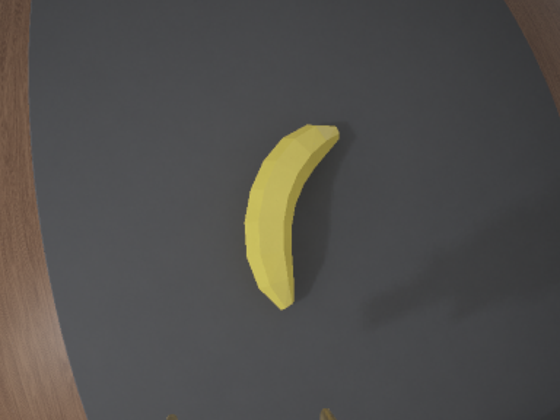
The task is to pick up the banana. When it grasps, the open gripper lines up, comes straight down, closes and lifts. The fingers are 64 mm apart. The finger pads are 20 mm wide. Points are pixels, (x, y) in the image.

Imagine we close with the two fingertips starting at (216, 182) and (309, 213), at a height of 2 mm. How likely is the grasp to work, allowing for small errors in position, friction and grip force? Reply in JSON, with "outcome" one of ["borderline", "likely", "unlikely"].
{"outcome": "likely"}
